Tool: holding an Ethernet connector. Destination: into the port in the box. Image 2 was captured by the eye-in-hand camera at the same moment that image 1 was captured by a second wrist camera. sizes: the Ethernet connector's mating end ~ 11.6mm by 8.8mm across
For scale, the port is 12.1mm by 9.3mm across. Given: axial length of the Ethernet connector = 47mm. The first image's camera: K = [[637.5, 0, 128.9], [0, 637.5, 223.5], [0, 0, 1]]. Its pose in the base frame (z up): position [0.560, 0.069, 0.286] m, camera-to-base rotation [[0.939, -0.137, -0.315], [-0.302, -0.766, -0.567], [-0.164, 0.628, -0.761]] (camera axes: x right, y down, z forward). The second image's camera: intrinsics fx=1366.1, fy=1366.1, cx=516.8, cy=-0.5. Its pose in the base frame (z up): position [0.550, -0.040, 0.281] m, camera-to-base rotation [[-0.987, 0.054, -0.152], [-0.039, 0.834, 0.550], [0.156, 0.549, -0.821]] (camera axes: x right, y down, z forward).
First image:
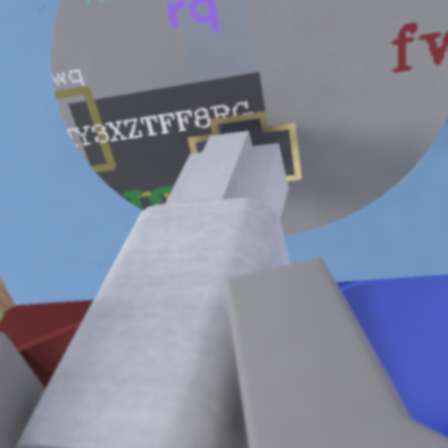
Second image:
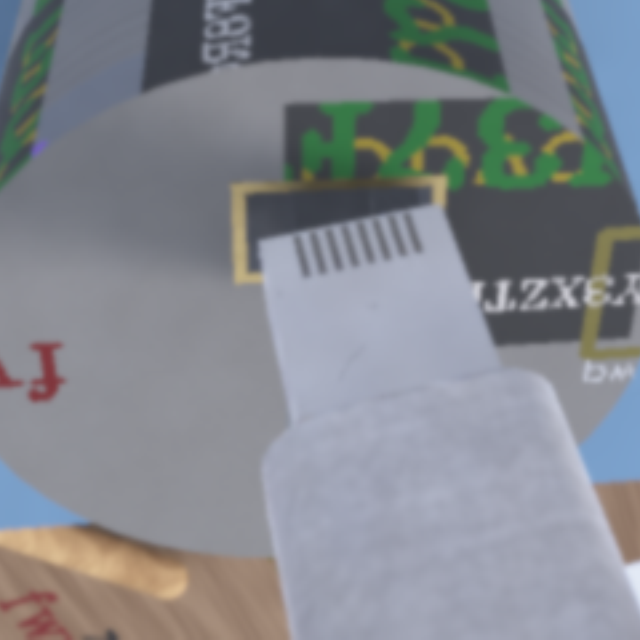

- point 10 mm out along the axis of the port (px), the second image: (347, 344)
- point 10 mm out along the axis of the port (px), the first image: (243, 204)
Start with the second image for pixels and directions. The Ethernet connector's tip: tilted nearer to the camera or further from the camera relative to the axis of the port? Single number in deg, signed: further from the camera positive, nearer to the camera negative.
-4
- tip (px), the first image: (239, 169)
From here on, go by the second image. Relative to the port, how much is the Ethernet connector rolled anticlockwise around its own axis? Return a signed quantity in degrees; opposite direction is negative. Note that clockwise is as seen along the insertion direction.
+4
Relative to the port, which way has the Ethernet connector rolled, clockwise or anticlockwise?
anticlockwise
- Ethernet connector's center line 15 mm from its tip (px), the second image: (409, 448)
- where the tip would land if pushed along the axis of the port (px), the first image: (239, 159)
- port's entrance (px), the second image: (339, 229)
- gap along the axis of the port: 0.0024 m
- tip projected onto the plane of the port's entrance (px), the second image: (350, 228)
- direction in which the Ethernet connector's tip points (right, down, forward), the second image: [-0.31, -0.58, 0.75]
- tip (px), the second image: (352, 254)
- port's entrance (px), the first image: (245, 158)
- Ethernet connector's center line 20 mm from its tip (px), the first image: (201, 269)
